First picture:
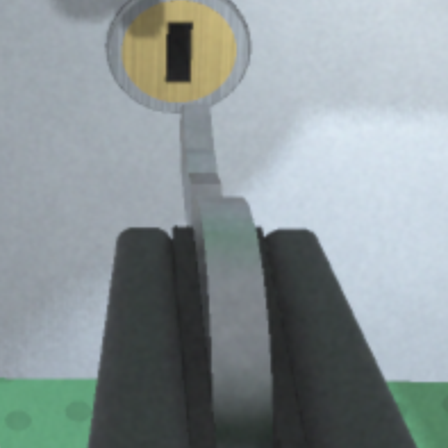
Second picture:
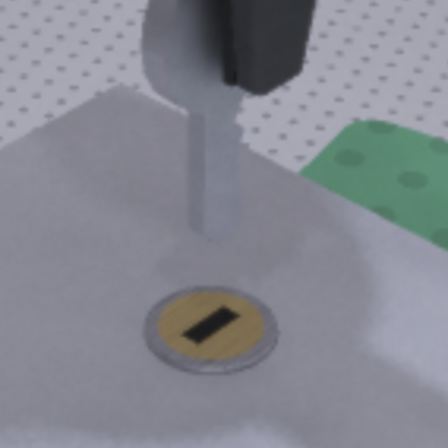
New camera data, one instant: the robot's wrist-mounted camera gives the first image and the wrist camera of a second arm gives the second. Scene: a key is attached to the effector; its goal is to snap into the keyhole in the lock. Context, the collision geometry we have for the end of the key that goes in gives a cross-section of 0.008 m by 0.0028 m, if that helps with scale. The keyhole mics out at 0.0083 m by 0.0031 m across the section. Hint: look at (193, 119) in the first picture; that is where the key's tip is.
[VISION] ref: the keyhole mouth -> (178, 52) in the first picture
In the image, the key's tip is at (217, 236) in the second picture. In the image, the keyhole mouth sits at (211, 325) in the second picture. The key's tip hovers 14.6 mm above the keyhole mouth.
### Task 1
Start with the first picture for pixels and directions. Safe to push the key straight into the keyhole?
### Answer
No. Shift the key 0.7 mm to the left. Then push it straight in.
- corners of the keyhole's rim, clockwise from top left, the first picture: (166, 21), (193, 21), (190, 82), (165, 82)
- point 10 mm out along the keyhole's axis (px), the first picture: (183, 96)
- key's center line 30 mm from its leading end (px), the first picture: (221, 343)
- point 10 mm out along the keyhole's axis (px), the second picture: (212, 263)
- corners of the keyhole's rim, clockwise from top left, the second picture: (180, 334), (223, 305), (241, 315), (198, 345)
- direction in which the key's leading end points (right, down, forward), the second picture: [0.00, 0.77, 0.64]
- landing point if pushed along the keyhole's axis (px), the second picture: (215, 327)
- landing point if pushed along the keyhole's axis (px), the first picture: (184, 51)
